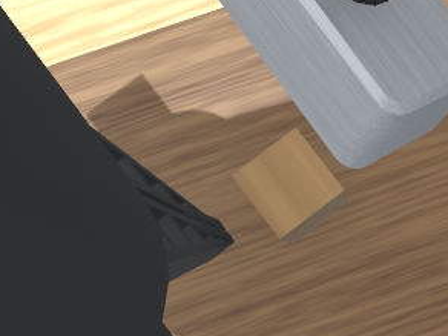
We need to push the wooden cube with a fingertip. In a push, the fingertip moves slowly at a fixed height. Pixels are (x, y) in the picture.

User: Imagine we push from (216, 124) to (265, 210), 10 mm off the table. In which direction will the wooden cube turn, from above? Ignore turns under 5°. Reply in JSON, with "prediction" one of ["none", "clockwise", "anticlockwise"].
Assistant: {"prediction": "anticlockwise"}
